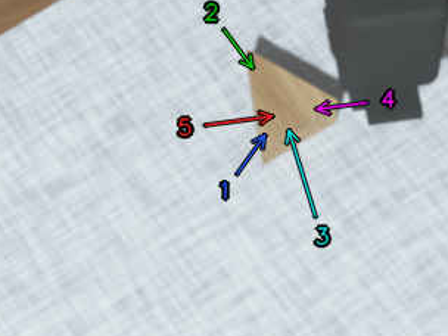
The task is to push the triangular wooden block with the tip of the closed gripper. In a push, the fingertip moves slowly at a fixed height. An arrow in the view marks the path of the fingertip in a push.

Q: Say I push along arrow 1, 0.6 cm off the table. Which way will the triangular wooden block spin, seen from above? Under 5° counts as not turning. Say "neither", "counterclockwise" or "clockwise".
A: counterclockwise
